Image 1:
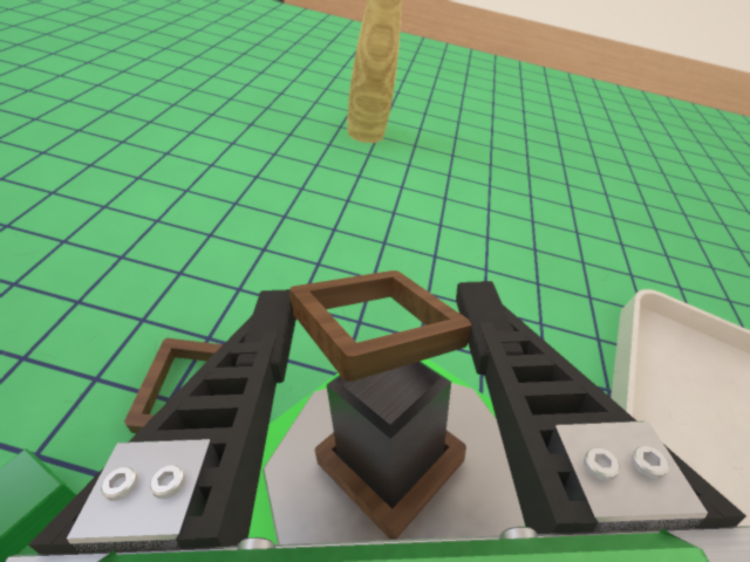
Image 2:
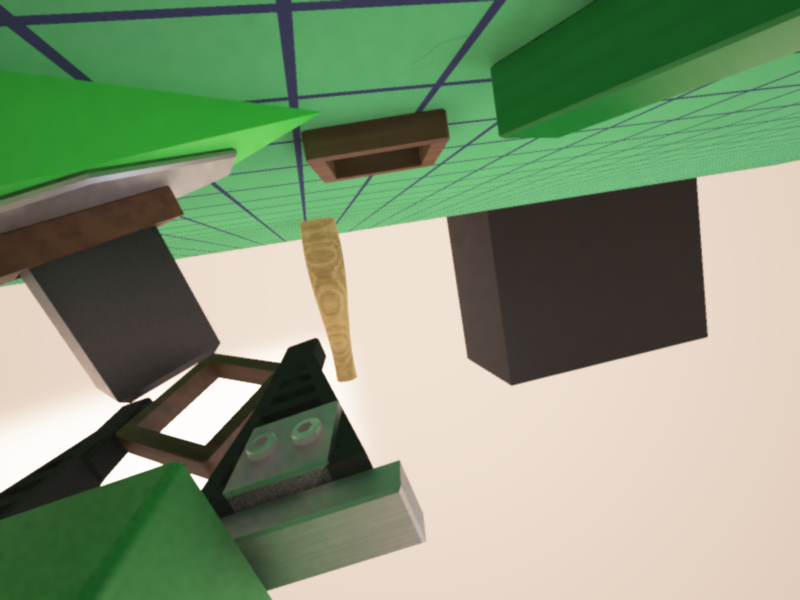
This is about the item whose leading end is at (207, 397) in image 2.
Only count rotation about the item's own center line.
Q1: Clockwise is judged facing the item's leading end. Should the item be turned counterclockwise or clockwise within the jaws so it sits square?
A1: Counterclockwise
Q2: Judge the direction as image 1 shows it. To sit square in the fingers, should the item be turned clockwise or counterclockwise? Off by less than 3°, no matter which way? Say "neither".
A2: Clockwise
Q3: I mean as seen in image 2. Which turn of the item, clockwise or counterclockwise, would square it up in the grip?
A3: Counterclockwise
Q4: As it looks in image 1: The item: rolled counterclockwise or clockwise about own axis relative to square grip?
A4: Counterclockwise
